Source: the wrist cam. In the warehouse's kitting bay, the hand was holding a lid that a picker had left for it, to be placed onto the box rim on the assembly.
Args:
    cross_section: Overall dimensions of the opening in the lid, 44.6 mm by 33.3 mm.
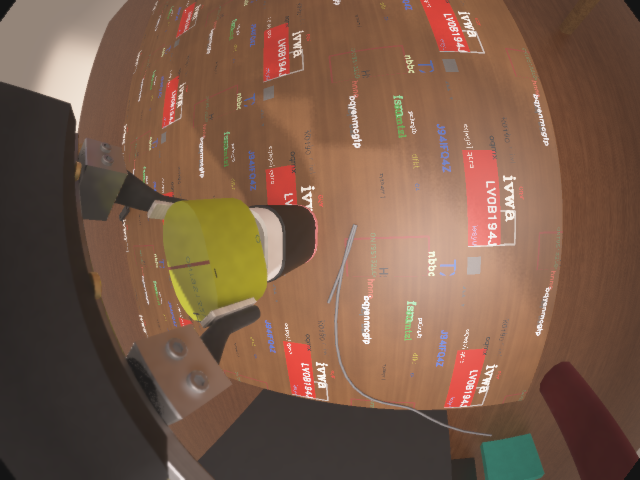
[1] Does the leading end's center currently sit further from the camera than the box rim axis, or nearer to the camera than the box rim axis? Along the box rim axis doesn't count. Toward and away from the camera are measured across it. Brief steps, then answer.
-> Leading end at (234, 251), box rim at (242, 248)
Gap along the axis ≈ 18.8 mm
Pushed straight on, it lands at (257, 245)
Its miss has a component of 15.3 px nearer to the camera
Scale that way ≈ 1.51 px/mm
Offset = 15.3 / 1.51 = 10.1 mm
Final answer: Nearer
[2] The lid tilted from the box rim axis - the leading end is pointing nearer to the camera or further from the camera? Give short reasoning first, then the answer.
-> Leading end at (234, 251)
20 mm back along its center line: (197, 261)
If it were straight, that would be at (203, 260)
The difference has a component of 6.3 px further from the camera
At about 1.62 px/mm, that's 6.3 / 1.62 = 3.9 mm
Its rear end leans asin(3.9 / 20) = 11° that way, so its leading end points nearer to the camera
Final answer: Nearer
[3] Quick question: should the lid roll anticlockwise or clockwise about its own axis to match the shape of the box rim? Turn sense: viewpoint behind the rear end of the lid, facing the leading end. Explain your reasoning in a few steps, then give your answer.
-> Across its leading end, its midline runs from (224, 200) to (247, 302)
Matched to the box rim, that would run from (232, 198) to (238, 300)
So it's rolled about 15° anticlockwise
Final answer: Clockwise
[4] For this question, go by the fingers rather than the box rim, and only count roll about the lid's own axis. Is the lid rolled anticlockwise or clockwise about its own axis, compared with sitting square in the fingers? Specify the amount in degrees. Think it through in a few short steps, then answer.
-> Across its leading end, its midline runs from (224, 200) to (247, 302)
Square in the fingers, that would run from (210, 213) to (264, 294)
So it's rolled about 32° clockwise
Final answer: Clockwise, 32°
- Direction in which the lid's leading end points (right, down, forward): [0.49, -0.16, 0.85]
